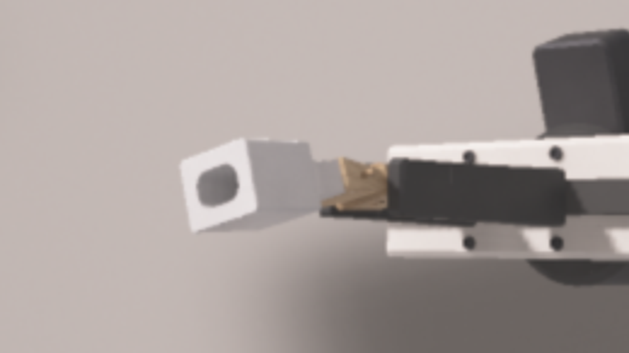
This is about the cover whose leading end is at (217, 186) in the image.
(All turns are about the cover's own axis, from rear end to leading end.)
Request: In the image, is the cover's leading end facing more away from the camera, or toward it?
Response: Toward
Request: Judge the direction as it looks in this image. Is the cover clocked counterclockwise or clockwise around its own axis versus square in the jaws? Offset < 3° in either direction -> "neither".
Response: Counterclockwise
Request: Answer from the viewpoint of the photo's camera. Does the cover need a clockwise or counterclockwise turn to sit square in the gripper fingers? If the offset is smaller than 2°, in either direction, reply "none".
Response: Clockwise
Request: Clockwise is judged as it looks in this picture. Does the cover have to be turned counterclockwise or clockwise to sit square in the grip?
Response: Clockwise
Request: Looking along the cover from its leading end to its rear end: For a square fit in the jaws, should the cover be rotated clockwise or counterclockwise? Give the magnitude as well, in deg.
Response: Clockwise, 14°
